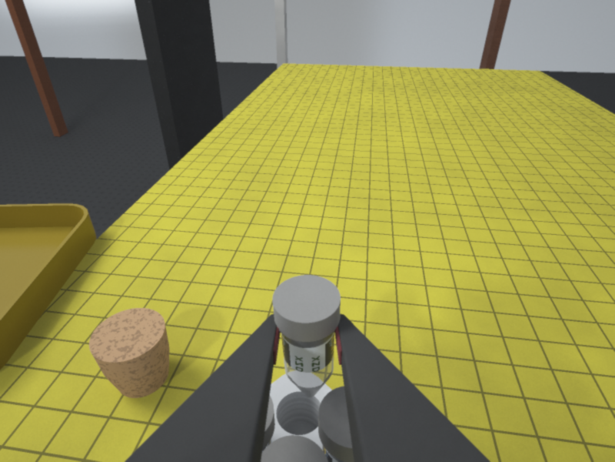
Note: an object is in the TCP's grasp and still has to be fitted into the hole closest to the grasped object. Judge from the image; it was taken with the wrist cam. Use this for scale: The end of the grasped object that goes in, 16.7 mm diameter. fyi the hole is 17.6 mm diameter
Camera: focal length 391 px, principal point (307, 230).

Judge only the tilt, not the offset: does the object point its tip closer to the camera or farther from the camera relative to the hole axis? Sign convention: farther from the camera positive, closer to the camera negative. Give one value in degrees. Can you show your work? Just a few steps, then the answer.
If it were straight, the object would be seen about 35° from end-on
It's seen about 33° from end-on
Its tail end leans 35 - 33 = 2° closer to the camera, so its tip points farther from the camera
Answer: 2
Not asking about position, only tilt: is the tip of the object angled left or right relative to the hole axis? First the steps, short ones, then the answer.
Tip at (310, 392)
30 mm back along its center line: (307, 335)
If it were straight, that would be at (310, 334)
The difference has a component of 2.6 px left
At about 3.14 px/mm, that's 2.6 / 3.14 = 0.8 mm
Its tail end leans asin(0.8 / 30) = 2° that way, so its tip points right
Answer: right
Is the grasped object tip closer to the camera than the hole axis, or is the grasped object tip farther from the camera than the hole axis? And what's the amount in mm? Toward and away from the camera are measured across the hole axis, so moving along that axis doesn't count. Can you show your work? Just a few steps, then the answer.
Tip at (310, 392), hole at (299, 412)
Gap along the axis ≈ 11.3 mm
Pushed straight in, it lands at (310, 410)
Its miss has a component of 1.6 px farther from the camera
Scale that way ≈ 2.48 px/mm
Offset = 1.6 / 2.48 = 0.6 mm
Answer: farther, 0.6 mm
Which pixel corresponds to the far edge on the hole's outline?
(299, 391)
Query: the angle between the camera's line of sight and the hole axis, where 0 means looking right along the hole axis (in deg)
32°
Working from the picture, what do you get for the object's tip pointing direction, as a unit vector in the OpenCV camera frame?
[0.03, 0.83, 0.56]
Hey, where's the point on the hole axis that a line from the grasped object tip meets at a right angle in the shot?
(299, 393)
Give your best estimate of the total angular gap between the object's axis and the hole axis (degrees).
2°
